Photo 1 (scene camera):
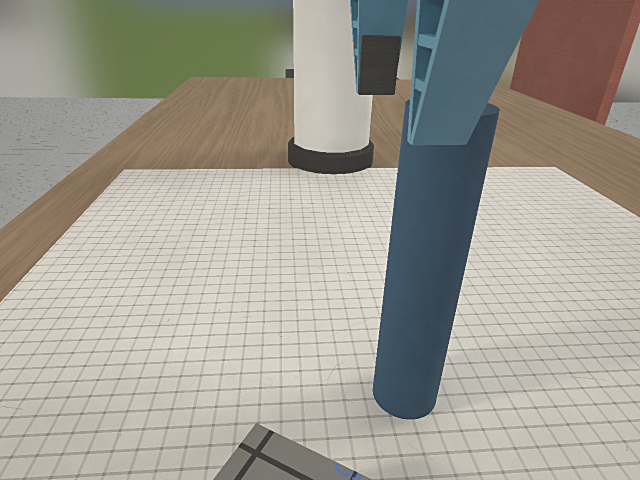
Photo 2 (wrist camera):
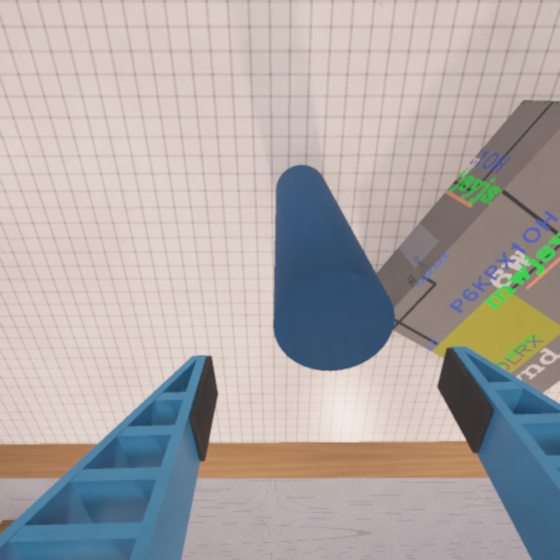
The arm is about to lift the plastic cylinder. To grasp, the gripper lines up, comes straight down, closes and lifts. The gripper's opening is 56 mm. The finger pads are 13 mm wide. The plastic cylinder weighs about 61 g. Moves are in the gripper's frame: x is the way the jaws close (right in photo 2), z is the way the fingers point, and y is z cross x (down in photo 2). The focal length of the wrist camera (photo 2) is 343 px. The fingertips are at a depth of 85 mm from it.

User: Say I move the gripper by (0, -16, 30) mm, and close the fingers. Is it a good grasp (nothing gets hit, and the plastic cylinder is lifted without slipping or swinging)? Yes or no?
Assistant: Yes
